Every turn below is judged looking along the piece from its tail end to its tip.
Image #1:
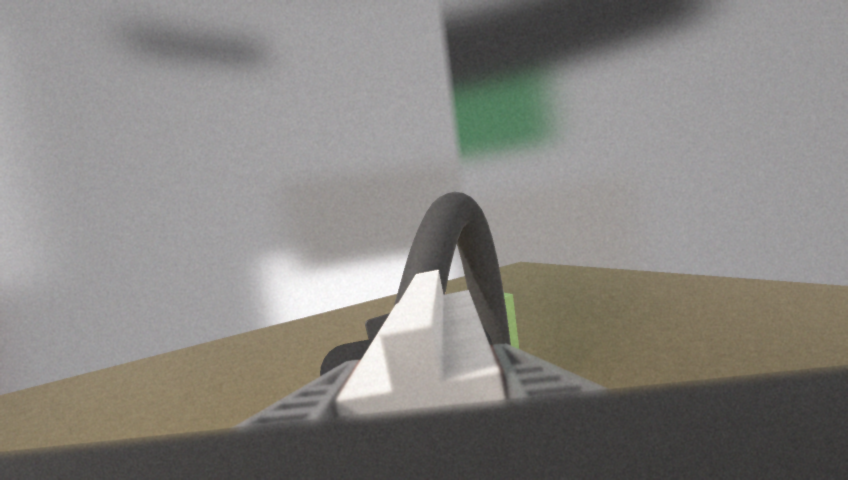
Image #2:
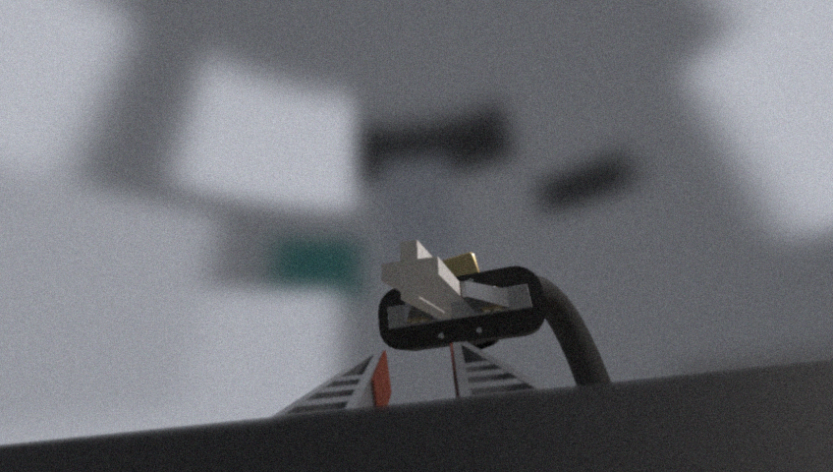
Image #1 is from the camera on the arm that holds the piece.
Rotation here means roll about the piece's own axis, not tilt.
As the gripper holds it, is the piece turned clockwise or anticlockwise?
anticlockwise
